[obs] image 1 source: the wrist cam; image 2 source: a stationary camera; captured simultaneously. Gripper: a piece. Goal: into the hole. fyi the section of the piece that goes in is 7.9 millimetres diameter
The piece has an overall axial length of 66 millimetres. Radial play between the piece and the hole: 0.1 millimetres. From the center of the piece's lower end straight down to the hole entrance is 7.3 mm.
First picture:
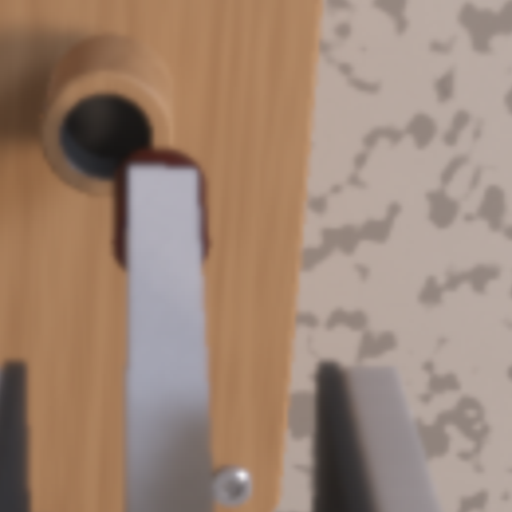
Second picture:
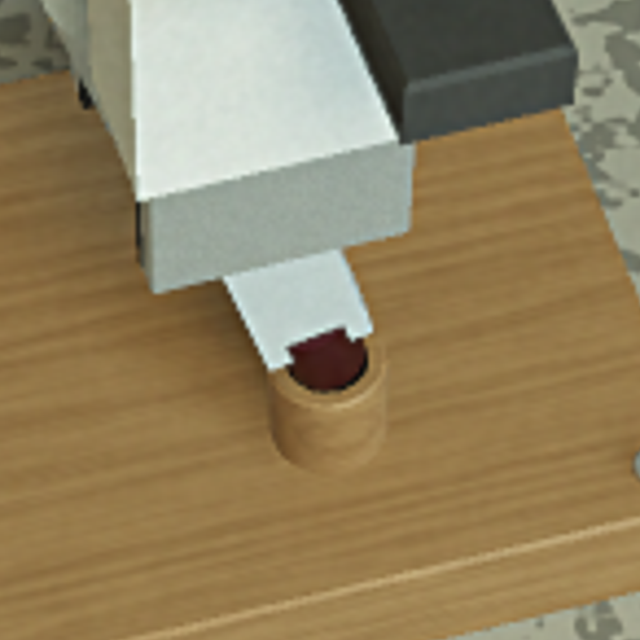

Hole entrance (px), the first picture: [106, 136]
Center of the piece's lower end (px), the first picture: [159, 183]
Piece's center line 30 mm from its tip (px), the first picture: [164, 453]
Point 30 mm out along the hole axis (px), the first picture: [87, 294]
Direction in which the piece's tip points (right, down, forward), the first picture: [-0.02, -0.53, 0.85]
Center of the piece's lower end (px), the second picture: [327, 356]
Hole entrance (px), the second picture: [326, 358]
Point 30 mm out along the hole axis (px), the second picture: [321, 170]
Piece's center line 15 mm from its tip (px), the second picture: [290, 277]
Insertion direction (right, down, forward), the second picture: [0.03, 0.62, 0.78]
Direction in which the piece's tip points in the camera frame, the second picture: [0.25, 0.53, 0.81]
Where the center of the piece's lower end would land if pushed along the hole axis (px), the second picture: [328, 399]
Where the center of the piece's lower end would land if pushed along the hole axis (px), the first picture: [160, 151]
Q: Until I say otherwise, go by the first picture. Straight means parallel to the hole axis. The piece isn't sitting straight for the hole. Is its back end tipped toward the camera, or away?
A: Away
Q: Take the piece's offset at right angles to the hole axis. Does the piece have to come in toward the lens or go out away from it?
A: in
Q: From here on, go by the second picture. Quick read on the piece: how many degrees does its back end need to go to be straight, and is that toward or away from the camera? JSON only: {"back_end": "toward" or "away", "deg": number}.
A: {"back_end": "away", "deg": 5}
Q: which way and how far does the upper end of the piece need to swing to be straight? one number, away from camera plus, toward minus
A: +5°
